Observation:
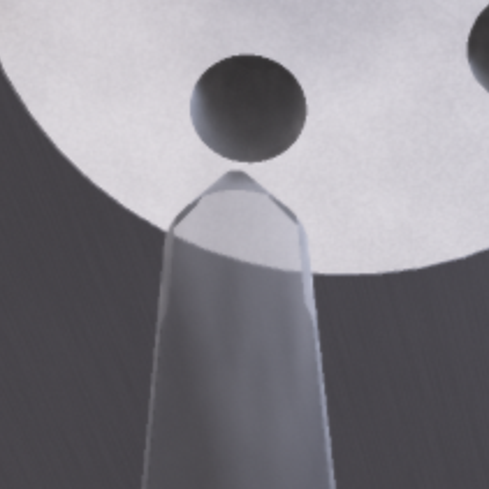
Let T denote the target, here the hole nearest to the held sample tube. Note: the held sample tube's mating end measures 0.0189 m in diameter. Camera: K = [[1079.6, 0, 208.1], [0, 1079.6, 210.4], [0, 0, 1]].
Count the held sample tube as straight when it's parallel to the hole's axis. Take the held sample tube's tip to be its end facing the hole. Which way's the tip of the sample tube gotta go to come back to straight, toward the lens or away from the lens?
Away

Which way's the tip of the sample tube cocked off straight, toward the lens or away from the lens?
Toward

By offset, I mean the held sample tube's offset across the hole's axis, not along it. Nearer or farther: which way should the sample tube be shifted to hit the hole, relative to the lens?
Farther

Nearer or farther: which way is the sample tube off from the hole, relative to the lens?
Nearer

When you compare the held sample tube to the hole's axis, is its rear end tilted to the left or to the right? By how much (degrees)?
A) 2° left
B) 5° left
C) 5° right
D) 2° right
C

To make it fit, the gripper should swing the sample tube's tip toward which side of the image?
Right
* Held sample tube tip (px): [235, 183]
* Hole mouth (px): [247, 110]
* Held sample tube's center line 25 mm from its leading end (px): [236, 288]
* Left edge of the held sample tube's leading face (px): [219, 182]
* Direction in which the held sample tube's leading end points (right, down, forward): [0.02, -0.54, 0.84]
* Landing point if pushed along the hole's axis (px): [248, 103]
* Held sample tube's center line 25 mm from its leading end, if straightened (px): [221, 275]
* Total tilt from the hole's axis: 6°
